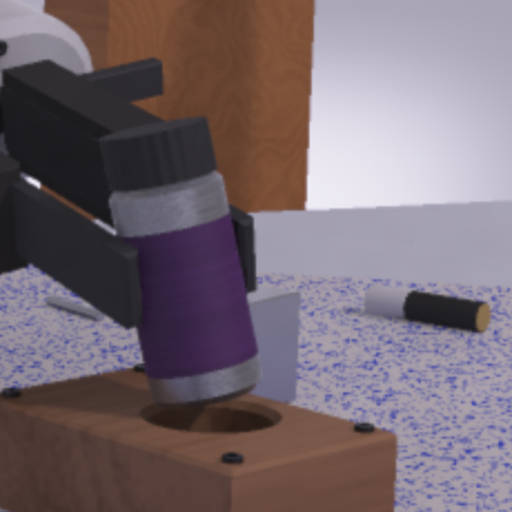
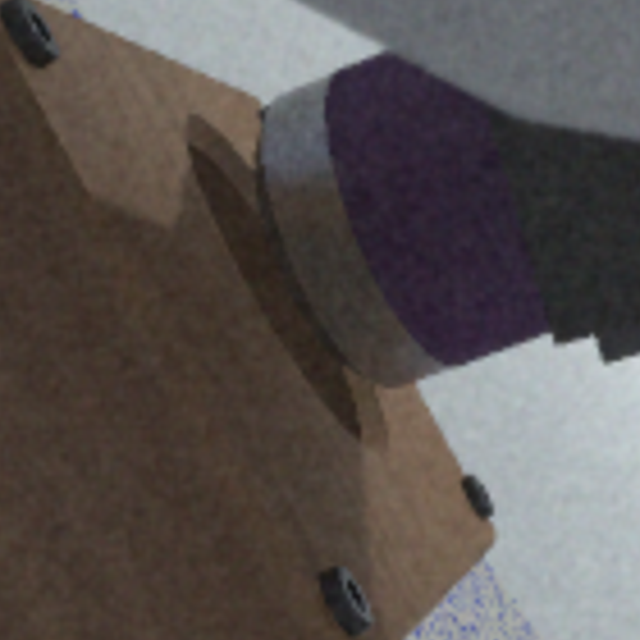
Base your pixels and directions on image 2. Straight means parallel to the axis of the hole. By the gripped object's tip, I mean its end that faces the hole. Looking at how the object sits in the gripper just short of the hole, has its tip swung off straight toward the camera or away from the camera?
Its tip has swung 11° away from the camera.
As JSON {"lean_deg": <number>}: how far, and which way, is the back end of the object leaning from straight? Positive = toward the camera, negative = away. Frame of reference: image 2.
{"lean_deg": 11}
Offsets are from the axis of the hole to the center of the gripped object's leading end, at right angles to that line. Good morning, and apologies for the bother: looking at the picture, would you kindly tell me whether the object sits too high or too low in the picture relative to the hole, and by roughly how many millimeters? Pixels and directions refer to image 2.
Too high, by 1.3 mm
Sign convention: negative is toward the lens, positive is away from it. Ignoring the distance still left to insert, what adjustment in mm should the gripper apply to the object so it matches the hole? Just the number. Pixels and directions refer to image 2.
1.9
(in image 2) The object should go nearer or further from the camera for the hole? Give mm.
Further, 1.9 mm.
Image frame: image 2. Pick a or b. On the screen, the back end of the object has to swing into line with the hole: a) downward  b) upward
b
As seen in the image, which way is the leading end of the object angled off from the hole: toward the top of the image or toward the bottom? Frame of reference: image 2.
top
